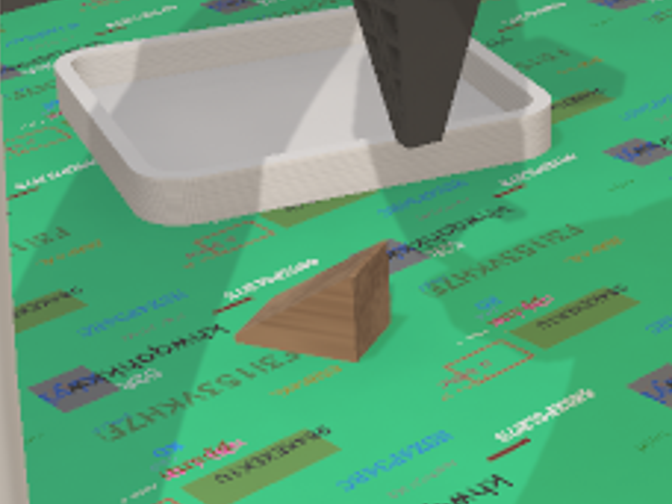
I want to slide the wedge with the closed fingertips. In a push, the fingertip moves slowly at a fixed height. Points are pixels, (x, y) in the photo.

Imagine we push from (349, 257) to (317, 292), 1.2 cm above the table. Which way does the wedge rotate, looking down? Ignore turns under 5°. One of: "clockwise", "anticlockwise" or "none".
anticlockwise
